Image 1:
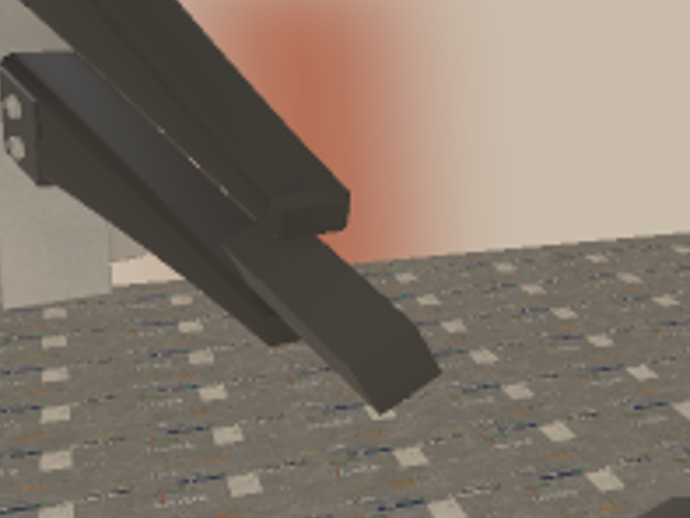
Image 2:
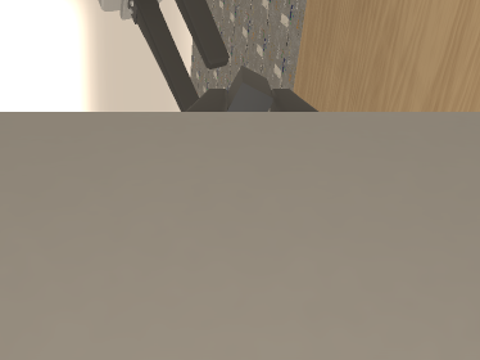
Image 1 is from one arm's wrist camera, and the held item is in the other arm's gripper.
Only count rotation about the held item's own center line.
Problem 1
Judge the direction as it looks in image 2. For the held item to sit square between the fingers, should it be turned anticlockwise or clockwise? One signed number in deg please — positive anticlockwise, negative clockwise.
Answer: 28
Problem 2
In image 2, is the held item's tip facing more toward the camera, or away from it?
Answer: away
